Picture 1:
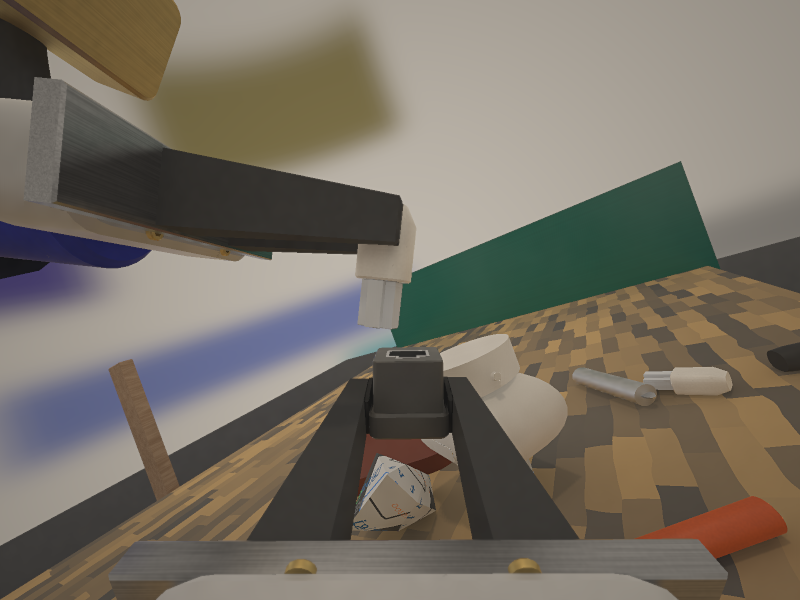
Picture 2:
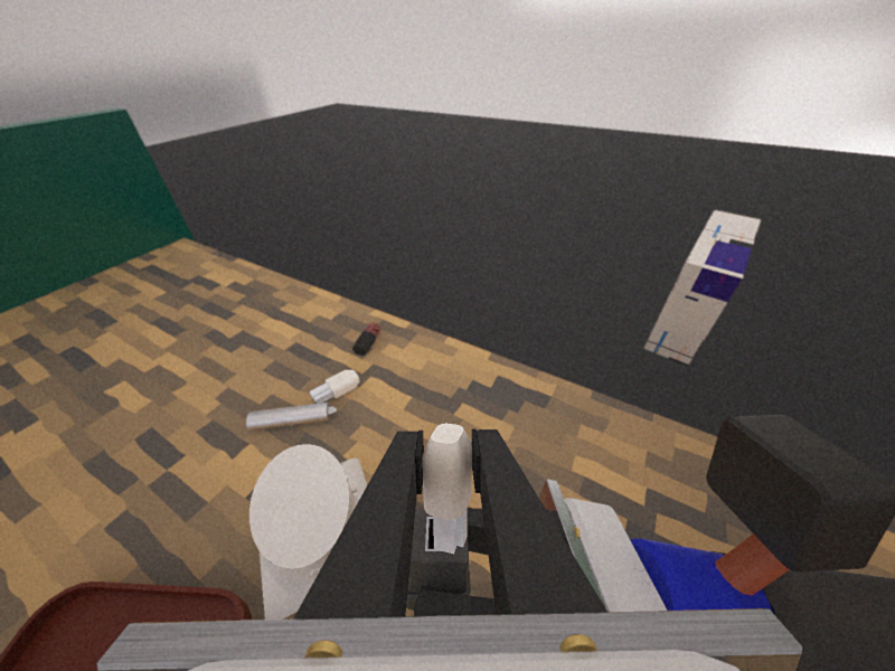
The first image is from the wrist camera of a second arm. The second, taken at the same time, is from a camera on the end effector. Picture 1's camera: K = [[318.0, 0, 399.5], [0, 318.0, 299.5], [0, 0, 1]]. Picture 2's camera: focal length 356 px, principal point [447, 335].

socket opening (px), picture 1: [407, 353]
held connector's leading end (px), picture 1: [377, 326]
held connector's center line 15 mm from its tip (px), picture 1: [382, 280]
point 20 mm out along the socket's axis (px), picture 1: [406, 294]
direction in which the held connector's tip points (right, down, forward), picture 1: [-0.11, 0.99, 0.02]
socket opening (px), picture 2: [438, 533]
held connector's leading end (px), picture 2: [449, 538]
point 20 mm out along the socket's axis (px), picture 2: [439, 492]
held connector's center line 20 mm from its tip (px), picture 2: [448, 486]
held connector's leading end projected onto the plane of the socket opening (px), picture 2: [448, 558]
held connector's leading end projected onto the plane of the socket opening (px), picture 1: [378, 356]

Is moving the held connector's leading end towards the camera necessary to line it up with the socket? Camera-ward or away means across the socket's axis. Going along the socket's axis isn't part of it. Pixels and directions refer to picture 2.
no

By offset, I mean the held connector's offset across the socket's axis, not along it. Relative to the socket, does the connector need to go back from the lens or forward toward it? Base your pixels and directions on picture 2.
Back from the lens, 9 mm.

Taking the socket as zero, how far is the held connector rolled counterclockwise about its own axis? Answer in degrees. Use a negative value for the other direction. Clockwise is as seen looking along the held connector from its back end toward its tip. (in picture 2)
-18

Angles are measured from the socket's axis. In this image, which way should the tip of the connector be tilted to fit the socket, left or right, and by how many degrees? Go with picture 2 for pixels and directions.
Left, 3 degrees

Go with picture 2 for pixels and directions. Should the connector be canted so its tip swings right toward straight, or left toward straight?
Left

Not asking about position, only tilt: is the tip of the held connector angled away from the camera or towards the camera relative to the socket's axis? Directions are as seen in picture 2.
towards

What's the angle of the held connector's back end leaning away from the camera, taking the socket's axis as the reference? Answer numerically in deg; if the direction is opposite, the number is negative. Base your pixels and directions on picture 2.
+7

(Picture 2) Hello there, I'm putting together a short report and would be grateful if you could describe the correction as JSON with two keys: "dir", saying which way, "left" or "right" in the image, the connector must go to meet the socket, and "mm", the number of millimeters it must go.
{"dir": "left", "mm": 4}

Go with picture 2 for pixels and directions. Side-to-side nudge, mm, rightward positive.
-4 mm

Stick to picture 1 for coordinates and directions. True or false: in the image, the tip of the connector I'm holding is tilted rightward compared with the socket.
False
